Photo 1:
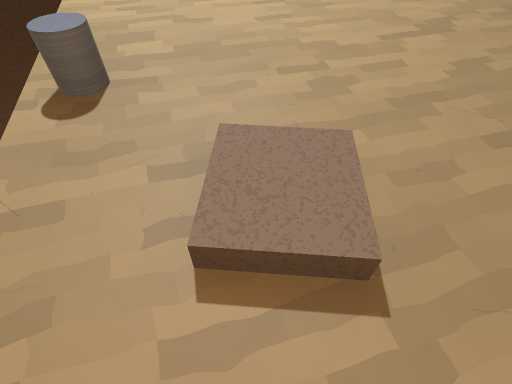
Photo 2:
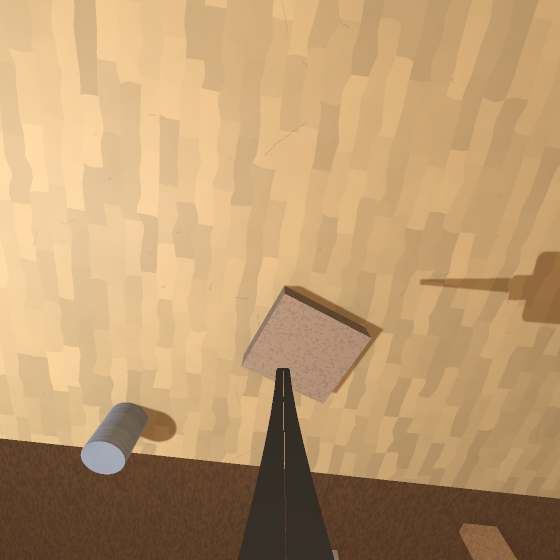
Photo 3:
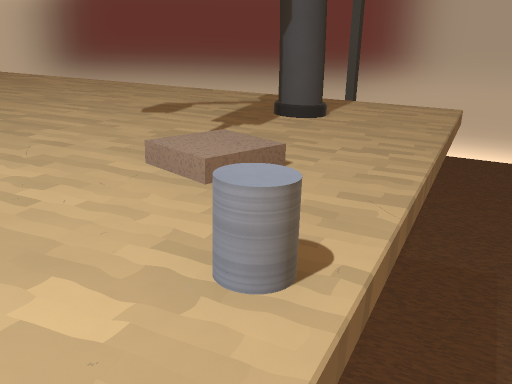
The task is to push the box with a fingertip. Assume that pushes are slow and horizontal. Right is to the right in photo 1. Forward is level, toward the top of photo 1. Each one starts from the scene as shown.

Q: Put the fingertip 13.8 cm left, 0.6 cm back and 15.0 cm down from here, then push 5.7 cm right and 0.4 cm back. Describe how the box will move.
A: It slides, and turns clockwise by about 15° (seen from above).

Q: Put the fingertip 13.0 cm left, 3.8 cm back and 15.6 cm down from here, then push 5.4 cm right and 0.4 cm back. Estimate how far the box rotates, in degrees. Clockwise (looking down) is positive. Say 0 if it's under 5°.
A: 8

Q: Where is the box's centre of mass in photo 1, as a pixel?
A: [282, 190]

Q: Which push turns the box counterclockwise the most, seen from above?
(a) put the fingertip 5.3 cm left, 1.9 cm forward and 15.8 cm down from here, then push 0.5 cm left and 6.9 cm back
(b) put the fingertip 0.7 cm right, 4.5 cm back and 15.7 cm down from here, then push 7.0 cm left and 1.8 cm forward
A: (b)

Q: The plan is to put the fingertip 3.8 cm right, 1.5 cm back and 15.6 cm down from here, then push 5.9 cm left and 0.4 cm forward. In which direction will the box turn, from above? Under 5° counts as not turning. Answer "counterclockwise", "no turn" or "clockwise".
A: counterclockwise

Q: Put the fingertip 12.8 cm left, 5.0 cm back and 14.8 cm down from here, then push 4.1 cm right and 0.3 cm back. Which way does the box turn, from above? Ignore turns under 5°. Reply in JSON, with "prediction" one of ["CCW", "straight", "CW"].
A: {"prediction": "straight"}

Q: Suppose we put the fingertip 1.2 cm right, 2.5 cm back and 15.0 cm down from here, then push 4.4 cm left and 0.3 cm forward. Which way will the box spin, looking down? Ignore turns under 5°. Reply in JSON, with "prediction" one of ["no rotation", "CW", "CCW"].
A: {"prediction": "CCW"}

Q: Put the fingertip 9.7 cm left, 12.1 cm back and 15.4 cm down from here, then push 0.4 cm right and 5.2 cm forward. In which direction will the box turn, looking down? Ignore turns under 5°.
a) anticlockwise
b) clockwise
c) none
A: b
